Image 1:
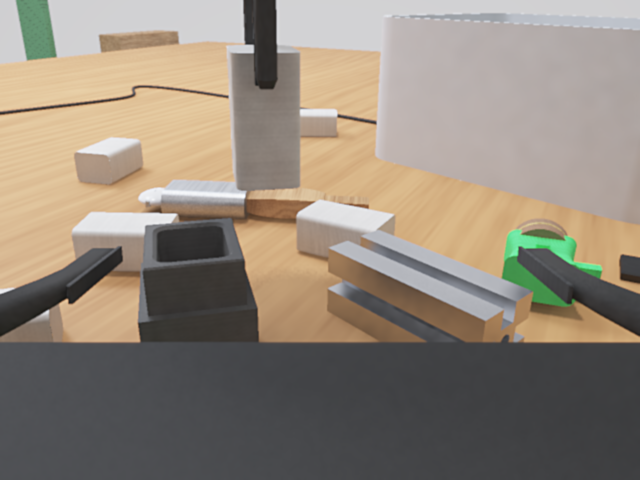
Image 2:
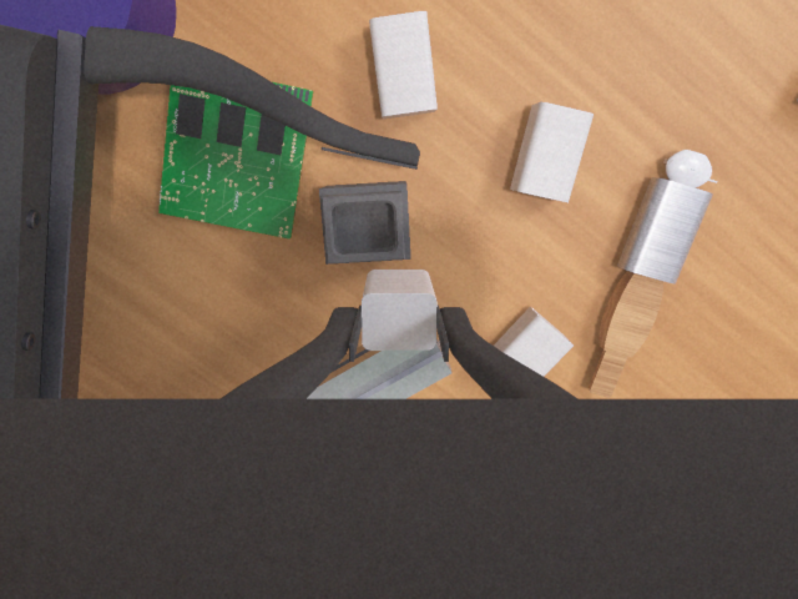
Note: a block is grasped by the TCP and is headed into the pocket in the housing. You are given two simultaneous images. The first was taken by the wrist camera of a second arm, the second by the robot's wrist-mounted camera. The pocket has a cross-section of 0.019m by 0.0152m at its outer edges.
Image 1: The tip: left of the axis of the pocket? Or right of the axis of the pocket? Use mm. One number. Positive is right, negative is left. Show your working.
Tip at [265, 177], pocket at [191, 240]
Gap along the axis ≈ 10.4 mm
Pushed straight in, it lands at [266, 218]
Its miss has a component of 75.8 px right
Scale that way ≈ 4.34 px/mm
Offset = 75.8 / 4.34 = 17.5 mm
Final answer: 17.5
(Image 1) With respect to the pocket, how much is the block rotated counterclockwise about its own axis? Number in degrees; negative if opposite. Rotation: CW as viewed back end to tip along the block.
-3
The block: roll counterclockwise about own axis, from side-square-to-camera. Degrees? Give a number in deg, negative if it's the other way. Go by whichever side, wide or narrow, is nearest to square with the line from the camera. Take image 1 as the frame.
6
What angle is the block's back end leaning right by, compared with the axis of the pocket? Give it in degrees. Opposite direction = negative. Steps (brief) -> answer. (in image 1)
Tip at [265, 177]
10 mm back along its center line: [264, 136]
If it were straight, that would be at [264, 136]
The difference has a component of 0.0 px left
At about 4.36 px/mm, that's 0.0 / 4.36 = 0.0 mm
Its back end leans asin(0.0 / 10) = 0° that way
Final answer: 0
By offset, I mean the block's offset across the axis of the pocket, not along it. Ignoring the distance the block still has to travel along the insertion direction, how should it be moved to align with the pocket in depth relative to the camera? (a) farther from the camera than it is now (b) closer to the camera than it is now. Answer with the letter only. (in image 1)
b
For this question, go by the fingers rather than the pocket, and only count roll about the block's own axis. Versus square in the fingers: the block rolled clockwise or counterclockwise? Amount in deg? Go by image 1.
0 degrees
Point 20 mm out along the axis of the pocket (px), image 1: [184, 152]
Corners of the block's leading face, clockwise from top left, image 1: [232, 168], [290, 166], [302, 188], [237, 191]
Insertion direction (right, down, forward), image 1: [-0.01, 0.92, 0.40]
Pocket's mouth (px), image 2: [363, 229]
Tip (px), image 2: [398, 293]
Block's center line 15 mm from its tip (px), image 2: [398, 307]
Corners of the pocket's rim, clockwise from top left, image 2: [330, 205], [393, 202], [396, 251], [335, 255]
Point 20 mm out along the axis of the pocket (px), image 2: [359, 238]
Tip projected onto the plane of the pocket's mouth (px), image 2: [398, 285]
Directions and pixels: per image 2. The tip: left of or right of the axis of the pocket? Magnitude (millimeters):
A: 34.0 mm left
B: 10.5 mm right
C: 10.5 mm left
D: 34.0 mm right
B
